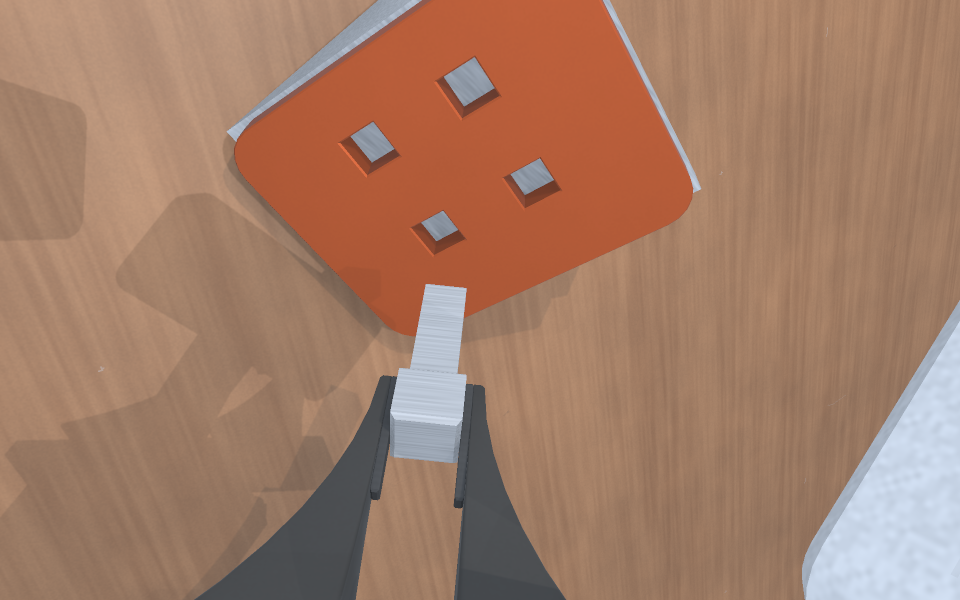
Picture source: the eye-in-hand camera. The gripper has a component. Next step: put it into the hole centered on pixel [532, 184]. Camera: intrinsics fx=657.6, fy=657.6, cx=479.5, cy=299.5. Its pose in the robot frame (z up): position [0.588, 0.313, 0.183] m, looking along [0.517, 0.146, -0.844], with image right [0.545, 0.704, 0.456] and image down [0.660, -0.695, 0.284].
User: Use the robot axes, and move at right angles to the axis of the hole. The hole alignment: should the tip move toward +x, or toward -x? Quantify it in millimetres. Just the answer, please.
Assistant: 0 mm
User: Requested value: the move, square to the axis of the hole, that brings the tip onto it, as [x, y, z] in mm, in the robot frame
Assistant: [0.1, 19.9, 14.8]
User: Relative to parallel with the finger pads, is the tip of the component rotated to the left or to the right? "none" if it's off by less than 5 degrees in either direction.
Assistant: none
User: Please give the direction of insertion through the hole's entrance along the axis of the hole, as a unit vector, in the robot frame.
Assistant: [0.00, 0.60, -0.80]
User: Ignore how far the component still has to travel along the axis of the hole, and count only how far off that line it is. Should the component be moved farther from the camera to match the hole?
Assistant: No
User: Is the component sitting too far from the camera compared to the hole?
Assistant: Yes
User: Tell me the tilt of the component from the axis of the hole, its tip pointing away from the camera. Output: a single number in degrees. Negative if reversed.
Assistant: 0
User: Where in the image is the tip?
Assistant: (445, 301)
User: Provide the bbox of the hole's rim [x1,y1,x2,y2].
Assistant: [503, 159, 560, 209]
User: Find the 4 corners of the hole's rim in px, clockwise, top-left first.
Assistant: (503, 178), (539, 159), (560, 191), (524, 209)
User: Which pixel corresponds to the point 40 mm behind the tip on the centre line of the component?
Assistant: (426, 431)
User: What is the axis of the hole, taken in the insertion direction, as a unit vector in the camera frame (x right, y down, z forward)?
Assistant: [0.05, -0.64, 0.76]
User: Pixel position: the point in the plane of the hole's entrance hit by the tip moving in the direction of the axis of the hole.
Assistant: (456, 224)
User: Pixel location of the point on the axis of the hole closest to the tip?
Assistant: (533, 260)
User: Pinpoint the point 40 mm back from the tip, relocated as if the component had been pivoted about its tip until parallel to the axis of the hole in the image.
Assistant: (426, 431)
